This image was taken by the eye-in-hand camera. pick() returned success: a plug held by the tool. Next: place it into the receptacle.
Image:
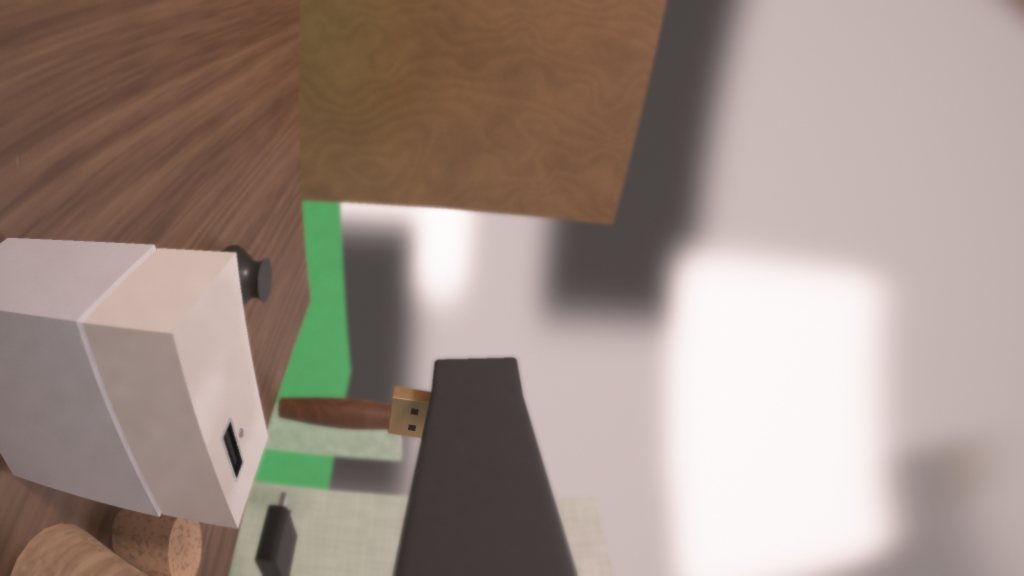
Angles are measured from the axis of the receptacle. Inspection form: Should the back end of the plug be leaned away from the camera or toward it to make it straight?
The back end should be leaned 3° toward the camera.
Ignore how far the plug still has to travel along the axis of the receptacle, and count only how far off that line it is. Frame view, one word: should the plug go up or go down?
down
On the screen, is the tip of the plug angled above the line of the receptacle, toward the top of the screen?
Yes
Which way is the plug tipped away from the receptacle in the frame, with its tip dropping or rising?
rising
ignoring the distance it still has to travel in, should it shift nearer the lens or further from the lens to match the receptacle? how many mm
nearer the lens, 21.4 mm
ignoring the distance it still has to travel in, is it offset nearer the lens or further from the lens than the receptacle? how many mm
further from the lens, 21.4 mm
